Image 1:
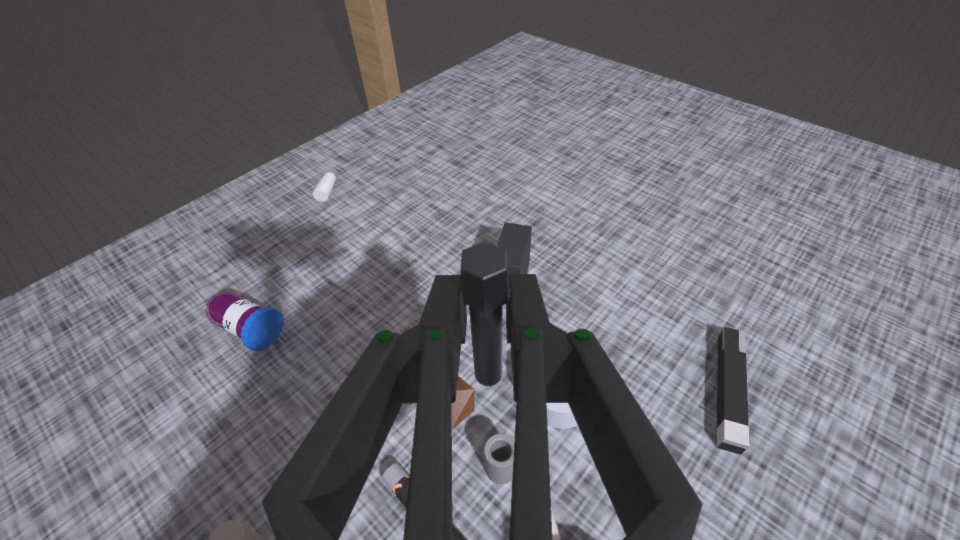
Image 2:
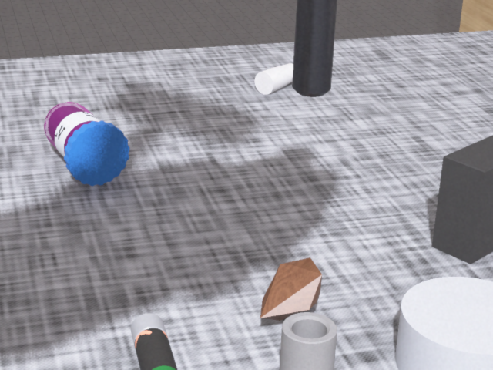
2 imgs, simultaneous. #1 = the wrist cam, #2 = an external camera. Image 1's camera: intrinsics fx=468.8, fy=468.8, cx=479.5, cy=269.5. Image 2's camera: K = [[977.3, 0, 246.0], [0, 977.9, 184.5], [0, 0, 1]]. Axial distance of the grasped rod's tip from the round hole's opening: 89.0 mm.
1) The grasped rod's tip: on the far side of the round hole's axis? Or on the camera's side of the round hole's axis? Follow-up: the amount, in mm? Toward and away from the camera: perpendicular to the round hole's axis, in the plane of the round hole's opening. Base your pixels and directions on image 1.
Far side, 0.5 mm
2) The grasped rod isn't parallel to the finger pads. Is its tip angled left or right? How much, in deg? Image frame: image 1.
0 degrees
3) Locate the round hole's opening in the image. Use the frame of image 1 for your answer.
(500, 449)
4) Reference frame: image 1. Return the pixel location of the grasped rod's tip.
(488, 375)
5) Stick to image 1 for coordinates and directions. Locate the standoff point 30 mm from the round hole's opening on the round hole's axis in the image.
(500, 429)
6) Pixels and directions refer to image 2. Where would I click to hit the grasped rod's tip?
(311, 92)
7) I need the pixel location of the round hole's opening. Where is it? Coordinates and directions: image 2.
(309, 326)
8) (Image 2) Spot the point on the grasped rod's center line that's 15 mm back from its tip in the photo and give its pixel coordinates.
(314, 47)
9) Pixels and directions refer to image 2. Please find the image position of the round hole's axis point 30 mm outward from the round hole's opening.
(314, 254)
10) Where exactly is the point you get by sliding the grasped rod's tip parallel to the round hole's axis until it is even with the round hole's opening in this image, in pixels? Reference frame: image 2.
(296, 321)
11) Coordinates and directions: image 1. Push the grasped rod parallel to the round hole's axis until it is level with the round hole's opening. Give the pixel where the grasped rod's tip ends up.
(491, 449)
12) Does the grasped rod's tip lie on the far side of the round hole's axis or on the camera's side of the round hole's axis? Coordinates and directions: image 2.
Far side
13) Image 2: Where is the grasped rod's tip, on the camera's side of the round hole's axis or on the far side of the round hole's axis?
Far side
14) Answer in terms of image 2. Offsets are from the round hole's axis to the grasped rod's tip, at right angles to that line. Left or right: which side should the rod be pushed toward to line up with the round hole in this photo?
right
